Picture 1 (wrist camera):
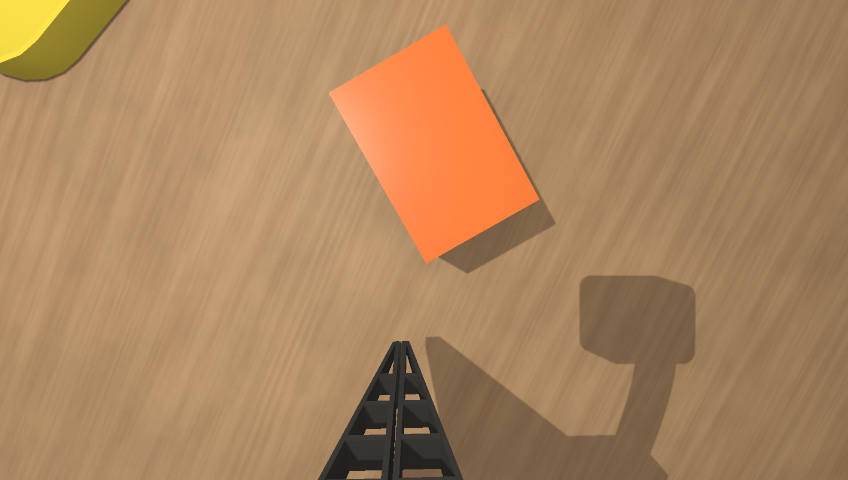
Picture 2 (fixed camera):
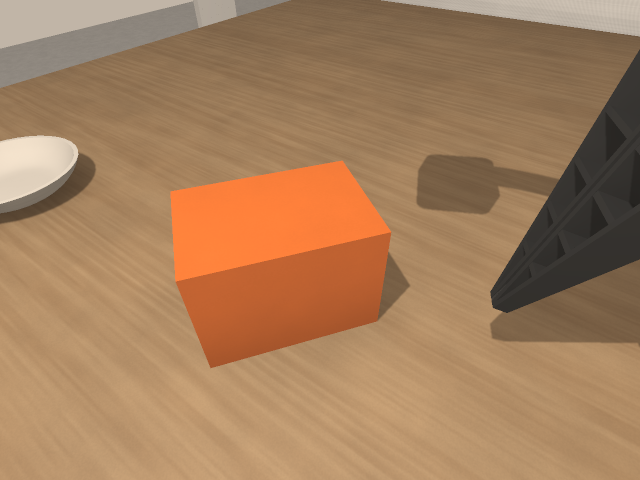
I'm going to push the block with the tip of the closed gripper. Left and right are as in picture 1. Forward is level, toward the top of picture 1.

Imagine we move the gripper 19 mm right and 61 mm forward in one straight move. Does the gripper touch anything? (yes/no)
yes
